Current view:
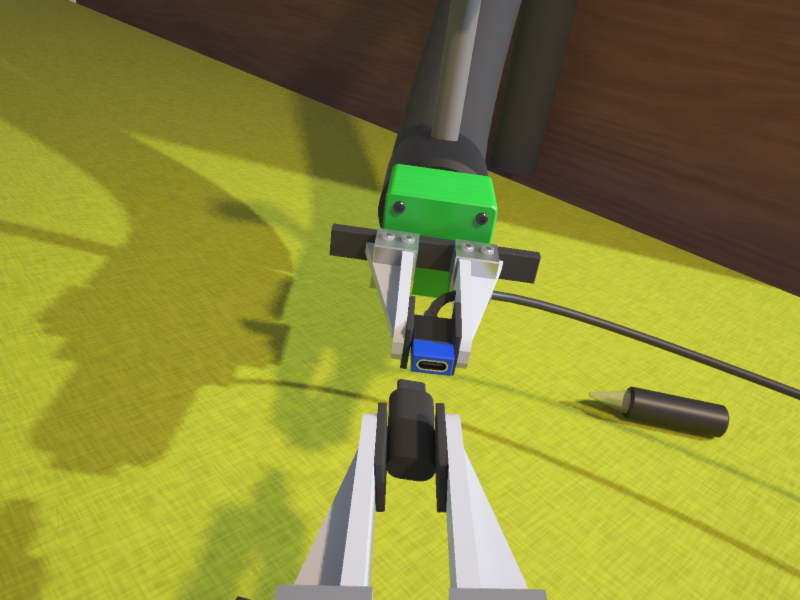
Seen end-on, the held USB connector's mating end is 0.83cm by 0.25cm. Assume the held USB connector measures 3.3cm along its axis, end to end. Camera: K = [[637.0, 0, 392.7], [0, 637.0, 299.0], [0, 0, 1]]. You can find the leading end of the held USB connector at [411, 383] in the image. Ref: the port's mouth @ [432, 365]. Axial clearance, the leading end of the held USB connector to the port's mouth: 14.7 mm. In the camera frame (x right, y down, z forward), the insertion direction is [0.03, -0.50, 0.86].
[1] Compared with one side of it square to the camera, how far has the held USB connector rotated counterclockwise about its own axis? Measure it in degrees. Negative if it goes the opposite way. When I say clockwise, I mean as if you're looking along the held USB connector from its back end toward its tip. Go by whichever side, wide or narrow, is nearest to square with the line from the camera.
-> -11
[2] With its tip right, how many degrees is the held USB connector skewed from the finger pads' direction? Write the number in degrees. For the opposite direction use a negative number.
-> 0
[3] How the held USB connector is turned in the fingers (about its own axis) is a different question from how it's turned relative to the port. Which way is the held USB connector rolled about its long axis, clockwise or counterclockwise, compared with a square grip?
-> Clockwise
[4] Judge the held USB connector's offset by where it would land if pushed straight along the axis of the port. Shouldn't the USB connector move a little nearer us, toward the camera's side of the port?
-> No
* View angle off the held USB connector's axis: 38°
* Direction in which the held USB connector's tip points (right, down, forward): [0.03, -0.50, 0.86]
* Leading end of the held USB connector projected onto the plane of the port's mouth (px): [411, 354]
